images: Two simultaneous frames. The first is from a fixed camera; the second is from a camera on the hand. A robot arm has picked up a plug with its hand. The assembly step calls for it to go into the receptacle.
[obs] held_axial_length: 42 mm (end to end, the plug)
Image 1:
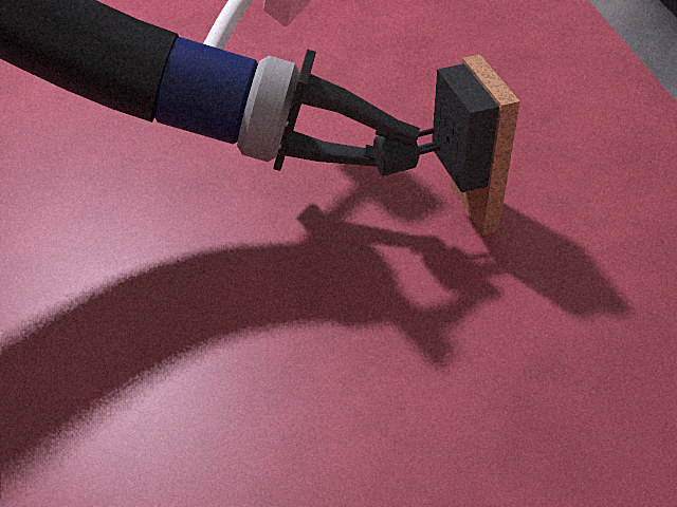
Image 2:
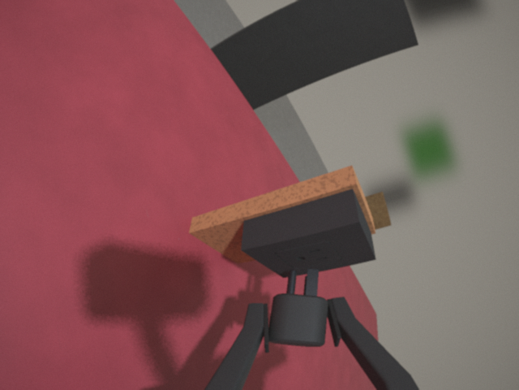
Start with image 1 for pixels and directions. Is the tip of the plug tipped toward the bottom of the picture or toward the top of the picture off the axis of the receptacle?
Up
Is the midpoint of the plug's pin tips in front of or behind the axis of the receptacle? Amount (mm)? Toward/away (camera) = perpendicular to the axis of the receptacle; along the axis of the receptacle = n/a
Behind, 2.9 mm
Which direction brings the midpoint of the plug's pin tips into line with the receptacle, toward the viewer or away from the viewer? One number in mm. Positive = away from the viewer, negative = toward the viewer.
-2.9
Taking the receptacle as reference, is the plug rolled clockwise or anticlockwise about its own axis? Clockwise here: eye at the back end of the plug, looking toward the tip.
Clockwise
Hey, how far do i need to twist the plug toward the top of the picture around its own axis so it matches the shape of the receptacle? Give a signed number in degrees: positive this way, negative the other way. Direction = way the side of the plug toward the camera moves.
29
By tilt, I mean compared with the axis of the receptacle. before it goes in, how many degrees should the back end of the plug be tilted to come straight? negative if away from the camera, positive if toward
+6°
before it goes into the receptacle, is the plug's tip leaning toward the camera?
yes
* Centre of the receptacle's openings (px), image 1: (448, 133)
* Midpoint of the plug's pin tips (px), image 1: (436, 141)
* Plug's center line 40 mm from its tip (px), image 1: (380, 156)
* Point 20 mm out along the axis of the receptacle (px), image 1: (421, 139)
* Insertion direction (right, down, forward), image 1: [0.95, -0.24, 0.20]
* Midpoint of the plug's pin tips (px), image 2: (302, 272)
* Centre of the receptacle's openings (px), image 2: (309, 256)
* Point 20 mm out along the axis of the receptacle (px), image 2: (310, 289)
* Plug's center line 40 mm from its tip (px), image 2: (295, 340)
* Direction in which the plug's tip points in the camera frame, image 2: [0.16, -0.79, 0.60]
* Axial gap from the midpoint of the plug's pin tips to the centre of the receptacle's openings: 8.8 mm
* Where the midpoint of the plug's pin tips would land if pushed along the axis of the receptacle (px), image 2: (302, 258)
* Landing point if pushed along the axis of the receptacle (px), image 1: (448, 138)
